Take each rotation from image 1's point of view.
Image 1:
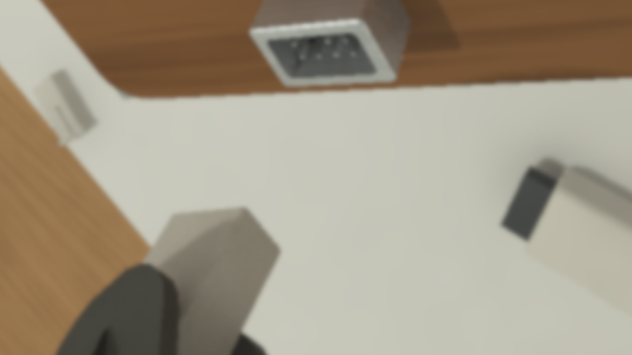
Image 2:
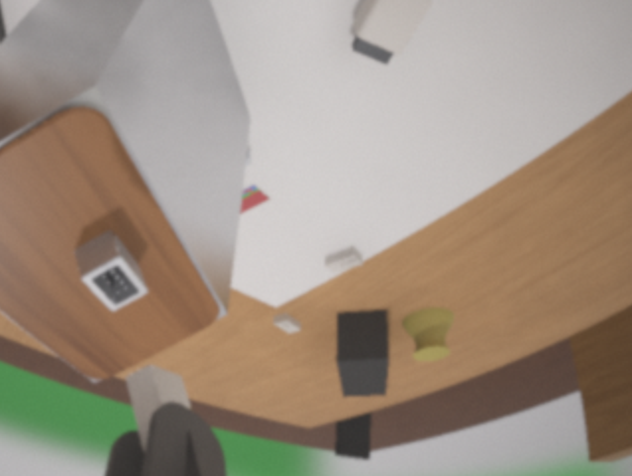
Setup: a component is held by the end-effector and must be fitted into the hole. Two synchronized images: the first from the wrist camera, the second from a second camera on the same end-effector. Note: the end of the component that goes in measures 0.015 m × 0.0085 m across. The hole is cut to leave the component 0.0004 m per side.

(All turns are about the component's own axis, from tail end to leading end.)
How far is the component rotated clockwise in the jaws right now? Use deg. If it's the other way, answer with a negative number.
8
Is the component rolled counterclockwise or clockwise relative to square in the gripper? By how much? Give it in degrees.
8 deg clockwise
